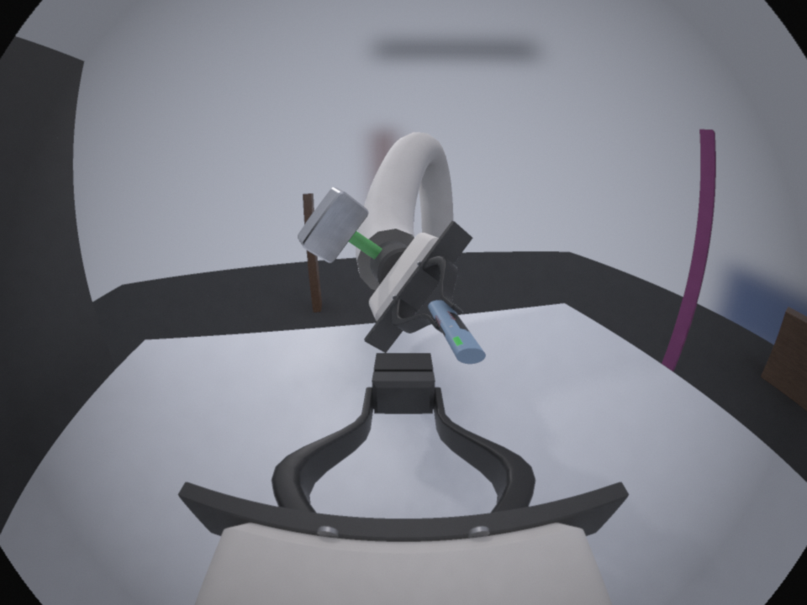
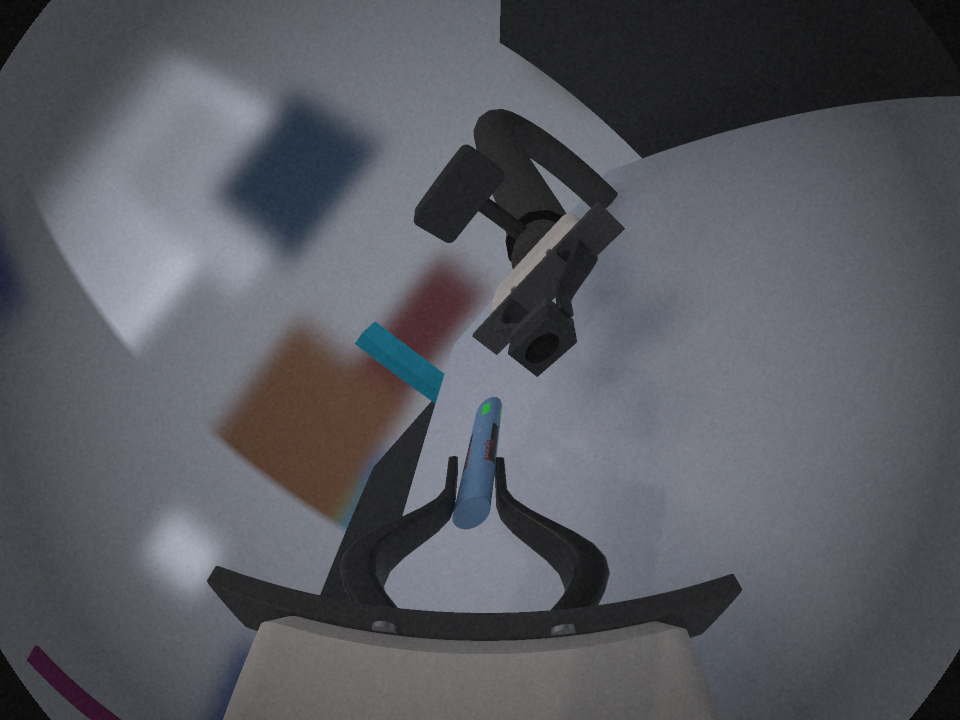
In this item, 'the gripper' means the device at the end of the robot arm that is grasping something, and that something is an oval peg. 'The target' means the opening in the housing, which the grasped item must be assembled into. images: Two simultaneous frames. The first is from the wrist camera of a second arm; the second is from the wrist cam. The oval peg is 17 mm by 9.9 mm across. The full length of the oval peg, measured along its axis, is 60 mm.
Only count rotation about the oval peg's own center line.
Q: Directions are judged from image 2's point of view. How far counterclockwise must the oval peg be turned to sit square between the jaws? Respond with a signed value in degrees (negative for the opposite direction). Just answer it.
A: 26

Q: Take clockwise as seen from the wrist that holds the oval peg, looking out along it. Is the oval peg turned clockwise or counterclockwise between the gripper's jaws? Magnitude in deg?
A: Clockwise, 26°

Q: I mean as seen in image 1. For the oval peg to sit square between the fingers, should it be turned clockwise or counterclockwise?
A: Clockwise

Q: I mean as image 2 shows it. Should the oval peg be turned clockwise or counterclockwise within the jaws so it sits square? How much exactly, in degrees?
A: Counterclockwise, 26°
